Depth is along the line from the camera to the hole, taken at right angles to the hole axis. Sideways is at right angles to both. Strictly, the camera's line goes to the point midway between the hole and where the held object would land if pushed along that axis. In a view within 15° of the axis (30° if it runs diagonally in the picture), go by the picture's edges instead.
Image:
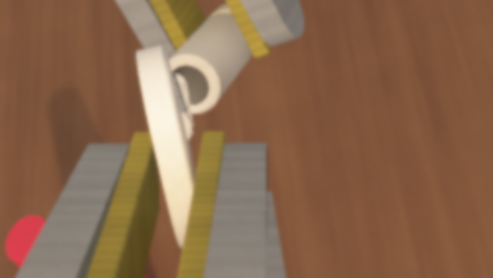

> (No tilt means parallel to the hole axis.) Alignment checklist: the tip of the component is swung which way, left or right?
left
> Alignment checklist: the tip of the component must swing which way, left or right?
right
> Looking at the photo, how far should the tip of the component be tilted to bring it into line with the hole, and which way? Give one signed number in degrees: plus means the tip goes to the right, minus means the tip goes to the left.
8.1°
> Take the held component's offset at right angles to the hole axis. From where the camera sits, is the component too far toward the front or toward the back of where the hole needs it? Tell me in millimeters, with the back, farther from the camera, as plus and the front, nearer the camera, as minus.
+1.8 mm
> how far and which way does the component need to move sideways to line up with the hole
1.6 mm right
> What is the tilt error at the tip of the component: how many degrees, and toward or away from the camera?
23.6° away from the camera
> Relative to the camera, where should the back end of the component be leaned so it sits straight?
Away from the camera
